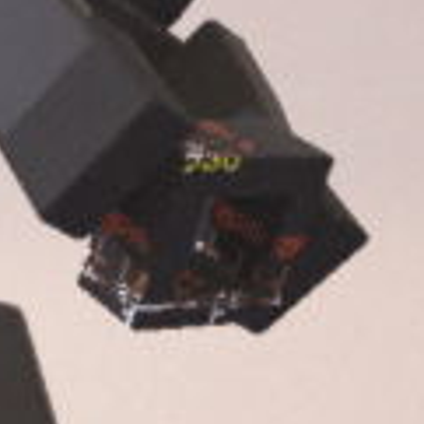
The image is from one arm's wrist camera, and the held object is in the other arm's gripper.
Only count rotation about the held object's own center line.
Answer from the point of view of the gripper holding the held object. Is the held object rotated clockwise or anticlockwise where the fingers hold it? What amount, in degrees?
24° clockwise
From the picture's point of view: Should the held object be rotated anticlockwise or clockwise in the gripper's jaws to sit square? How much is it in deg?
24° clockwise
